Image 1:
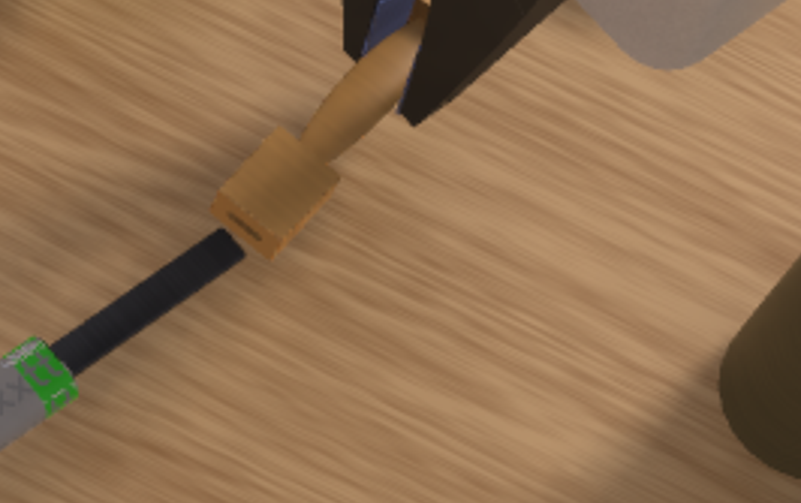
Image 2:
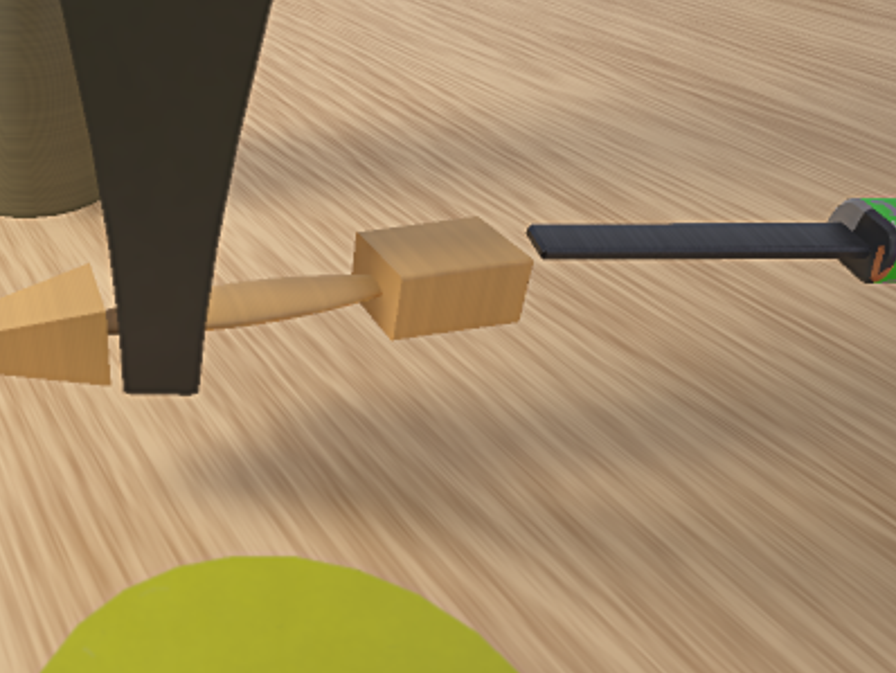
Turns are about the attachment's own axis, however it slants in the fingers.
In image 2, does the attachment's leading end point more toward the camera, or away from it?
Away
